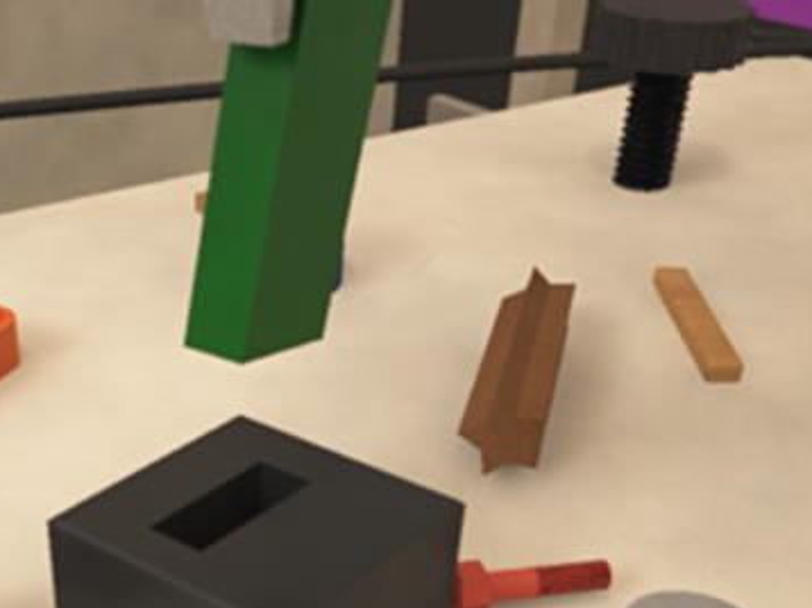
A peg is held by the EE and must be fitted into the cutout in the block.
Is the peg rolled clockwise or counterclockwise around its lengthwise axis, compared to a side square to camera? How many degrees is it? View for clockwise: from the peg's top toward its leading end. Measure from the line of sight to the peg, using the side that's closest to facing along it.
clockwise, 25°
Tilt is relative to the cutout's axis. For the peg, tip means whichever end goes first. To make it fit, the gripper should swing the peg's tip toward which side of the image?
Right
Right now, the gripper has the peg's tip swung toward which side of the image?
Left
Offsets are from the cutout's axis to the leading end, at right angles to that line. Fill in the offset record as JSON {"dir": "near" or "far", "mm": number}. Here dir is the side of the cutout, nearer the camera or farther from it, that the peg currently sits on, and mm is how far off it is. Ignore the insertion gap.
{"dir": "near", "mm": 3.0}
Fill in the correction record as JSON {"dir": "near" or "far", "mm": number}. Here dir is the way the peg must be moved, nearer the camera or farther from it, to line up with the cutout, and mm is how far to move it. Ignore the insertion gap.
{"dir": "far", "mm": 3.0}
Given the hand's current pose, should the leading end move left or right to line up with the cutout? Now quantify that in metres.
left, 0.0035 m
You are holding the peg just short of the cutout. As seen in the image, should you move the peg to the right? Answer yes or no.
No
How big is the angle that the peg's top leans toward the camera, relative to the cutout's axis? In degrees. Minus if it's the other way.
-10
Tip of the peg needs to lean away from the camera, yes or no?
Yes
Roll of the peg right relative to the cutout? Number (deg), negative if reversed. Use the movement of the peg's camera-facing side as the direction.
10
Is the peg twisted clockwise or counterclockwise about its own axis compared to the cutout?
counterclockwise
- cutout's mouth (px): (232, 504)
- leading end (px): (256, 342)
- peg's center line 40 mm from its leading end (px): (308, 58)
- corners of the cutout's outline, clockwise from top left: (148, 527), (260, 461), (312, 482), (200, 552)
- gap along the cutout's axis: 0.0306 m
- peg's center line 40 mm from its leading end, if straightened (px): (261, 61)
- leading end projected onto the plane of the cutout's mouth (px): (253, 513)
